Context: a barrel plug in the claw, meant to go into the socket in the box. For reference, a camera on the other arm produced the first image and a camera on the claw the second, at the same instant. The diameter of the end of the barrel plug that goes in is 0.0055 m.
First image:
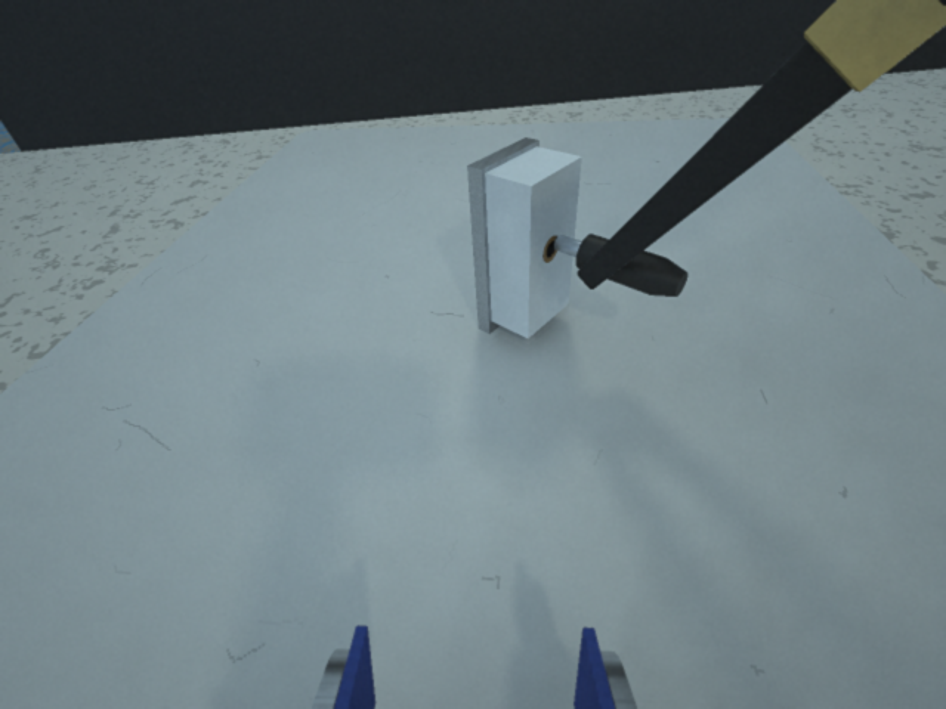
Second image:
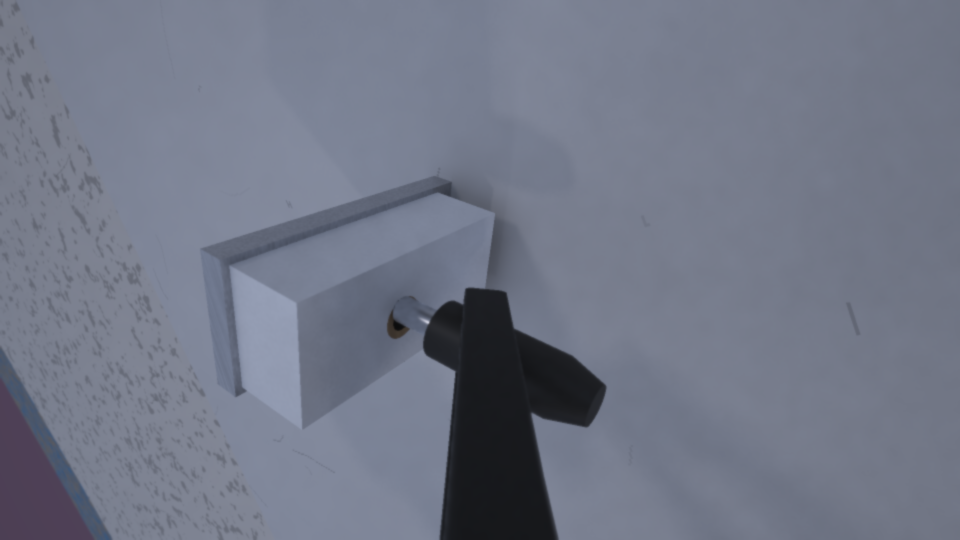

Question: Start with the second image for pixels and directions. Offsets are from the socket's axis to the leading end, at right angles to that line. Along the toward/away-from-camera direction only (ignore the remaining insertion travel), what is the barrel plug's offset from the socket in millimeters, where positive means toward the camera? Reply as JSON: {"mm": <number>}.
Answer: {"mm": 3.1}

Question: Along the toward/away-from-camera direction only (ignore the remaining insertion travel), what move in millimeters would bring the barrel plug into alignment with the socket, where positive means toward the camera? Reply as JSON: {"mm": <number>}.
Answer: {"mm": -3.1}

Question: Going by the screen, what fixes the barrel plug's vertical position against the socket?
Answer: Bring it lower

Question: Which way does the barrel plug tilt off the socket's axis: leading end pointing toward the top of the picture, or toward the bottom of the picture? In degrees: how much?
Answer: 0°

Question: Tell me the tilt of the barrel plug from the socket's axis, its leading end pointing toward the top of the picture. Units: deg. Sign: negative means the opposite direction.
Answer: 0
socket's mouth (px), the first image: (551, 249)
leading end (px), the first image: (556, 241)
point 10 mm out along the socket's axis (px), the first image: (576, 258)
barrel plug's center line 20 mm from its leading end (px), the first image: (610, 260)
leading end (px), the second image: (399, 307)
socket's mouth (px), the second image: (402, 317)
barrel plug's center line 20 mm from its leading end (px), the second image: (481, 348)
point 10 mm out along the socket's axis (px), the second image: (441, 337)
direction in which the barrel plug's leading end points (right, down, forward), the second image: [-0.82, -0.35, 0.46]
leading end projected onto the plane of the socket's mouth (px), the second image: (398, 306)
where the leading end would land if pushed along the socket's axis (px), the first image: (556, 241)

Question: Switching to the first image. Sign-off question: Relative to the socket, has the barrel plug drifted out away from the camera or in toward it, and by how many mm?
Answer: Out away from the camera, 1.8 mm

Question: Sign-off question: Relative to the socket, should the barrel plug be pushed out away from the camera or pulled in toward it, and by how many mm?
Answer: In toward the camera, 1.8 mm
